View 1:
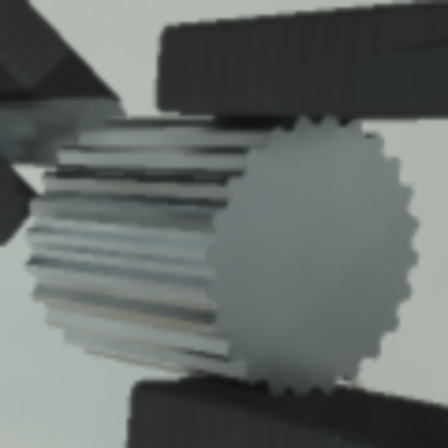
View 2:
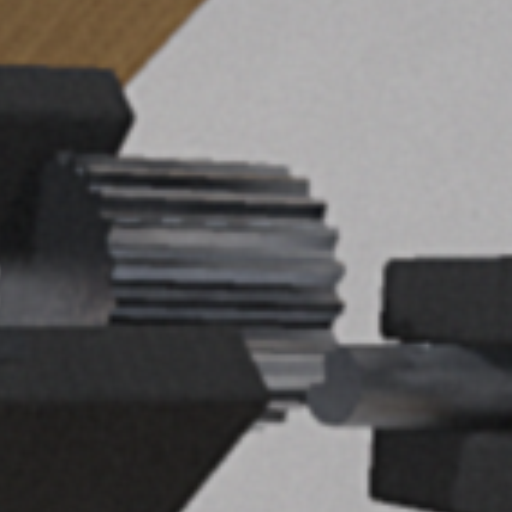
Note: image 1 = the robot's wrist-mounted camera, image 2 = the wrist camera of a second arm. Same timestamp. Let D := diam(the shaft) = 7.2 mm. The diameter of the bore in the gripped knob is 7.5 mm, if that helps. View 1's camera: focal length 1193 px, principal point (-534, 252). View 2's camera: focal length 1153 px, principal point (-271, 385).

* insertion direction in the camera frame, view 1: [-0.30, -0.09, 0.95]
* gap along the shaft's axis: 2.8 mm
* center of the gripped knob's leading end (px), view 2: (251, 298)
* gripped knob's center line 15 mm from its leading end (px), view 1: (263, 252)
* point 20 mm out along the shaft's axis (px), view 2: (111, 382)

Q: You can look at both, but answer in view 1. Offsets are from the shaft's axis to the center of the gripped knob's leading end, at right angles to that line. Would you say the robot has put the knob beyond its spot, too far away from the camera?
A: Yes

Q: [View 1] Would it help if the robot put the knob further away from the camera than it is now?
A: No
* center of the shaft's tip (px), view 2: (330, 384)
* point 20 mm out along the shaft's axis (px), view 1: (293, 133)
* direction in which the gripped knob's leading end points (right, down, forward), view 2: [0.98, 0.01, 0.18]
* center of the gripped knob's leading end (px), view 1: (122, 238)
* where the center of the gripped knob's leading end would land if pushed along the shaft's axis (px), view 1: (100, 235)
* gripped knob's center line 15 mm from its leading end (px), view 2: (96, 294)
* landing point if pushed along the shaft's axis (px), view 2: (279, 299)
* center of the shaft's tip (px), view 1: (102, 133)
